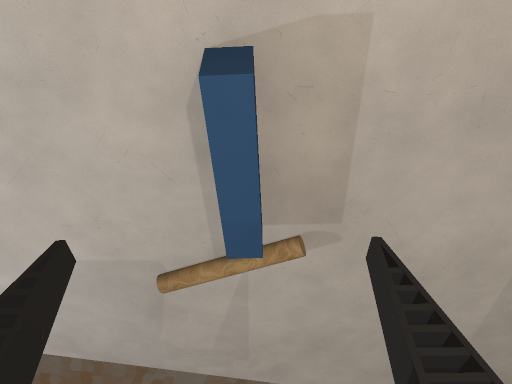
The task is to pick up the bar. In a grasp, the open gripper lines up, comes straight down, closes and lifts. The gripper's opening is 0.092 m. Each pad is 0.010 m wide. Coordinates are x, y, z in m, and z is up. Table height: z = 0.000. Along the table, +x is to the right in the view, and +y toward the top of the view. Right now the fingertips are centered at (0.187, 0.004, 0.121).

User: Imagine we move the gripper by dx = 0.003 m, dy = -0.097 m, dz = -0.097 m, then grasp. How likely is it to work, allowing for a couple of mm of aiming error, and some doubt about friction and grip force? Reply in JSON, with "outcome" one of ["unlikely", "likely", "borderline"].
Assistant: {"outcome": "likely"}
